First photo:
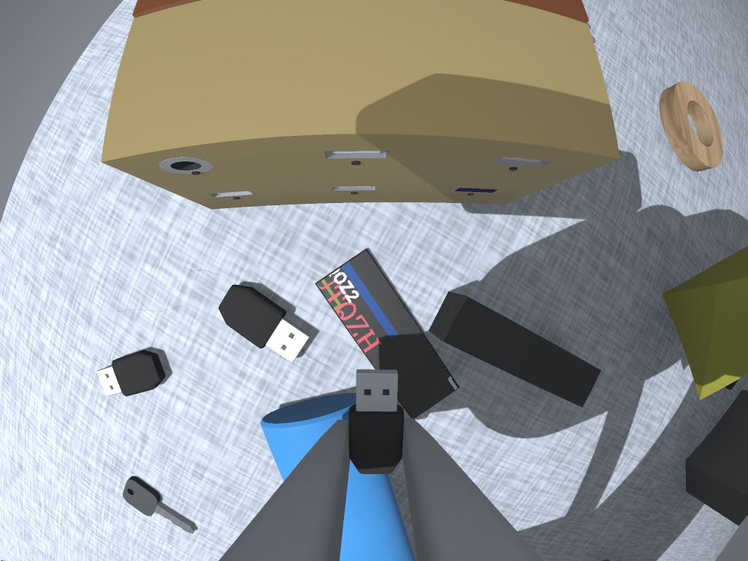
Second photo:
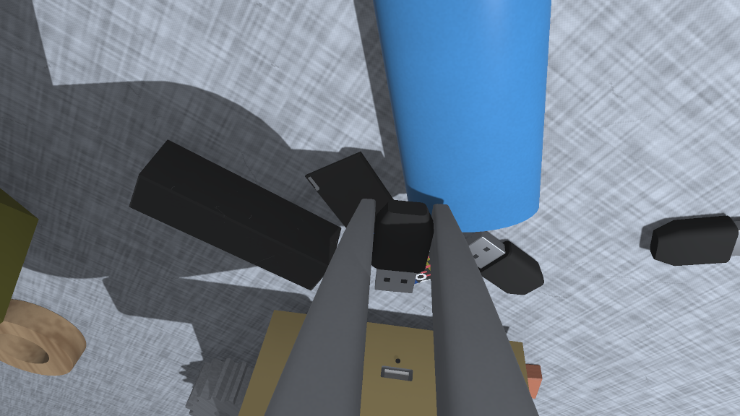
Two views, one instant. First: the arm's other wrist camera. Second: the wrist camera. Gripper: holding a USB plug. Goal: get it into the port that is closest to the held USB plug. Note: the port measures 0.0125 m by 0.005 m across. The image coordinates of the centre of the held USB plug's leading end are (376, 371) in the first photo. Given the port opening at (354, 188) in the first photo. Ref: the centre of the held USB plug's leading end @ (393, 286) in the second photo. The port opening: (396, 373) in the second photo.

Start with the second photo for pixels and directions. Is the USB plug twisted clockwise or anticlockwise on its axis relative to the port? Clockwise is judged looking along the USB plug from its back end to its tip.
Anticlockwise
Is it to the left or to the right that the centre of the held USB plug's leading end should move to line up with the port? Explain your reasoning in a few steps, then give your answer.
Tip at (393, 286), port at (396, 373)
Gap along the axis ≈ 52.6 mm
Pushed straight in, it lands at (383, 371)
Its miss has a component of 13.6 px to the left
Scale that way ≈ 2.55 px/mm
Offset = 13.6 / 2.55 = 5.3 mm
=> Right
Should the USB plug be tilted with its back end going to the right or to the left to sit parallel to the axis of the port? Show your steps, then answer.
Tip at (393, 286)
30 mm back along its center line: (405, 217)
If it were straight, that would be at (401, 217)
The difference has a component of 3.8 px to the right
At about 3.63 px/mm, that's 3.8 / 3.63 = 1.0 mm
Its back end leans asin(1.0 / 30) = 2° that way, so its tip points to the left
=> Left
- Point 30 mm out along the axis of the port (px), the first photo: (356, 294)
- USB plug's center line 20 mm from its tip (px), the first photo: (375, 432)
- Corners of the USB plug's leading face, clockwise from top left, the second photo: (375, 279), (412, 282), (412, 293), (374, 290)
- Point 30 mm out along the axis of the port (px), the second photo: (403, 329)
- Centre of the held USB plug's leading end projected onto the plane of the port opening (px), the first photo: (373, 188)
